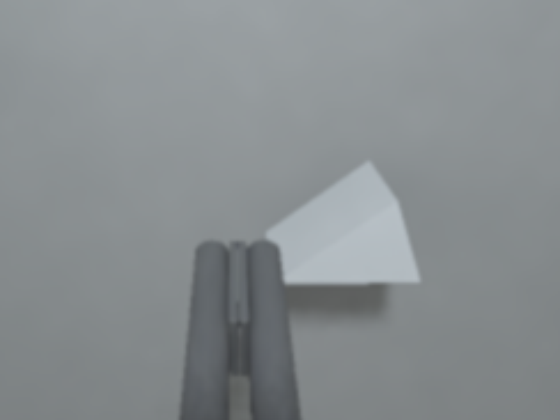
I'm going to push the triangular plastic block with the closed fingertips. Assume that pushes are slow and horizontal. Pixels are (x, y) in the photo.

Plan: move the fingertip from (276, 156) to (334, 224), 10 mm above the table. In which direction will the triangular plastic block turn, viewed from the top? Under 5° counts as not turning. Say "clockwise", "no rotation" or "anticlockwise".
anticlockwise
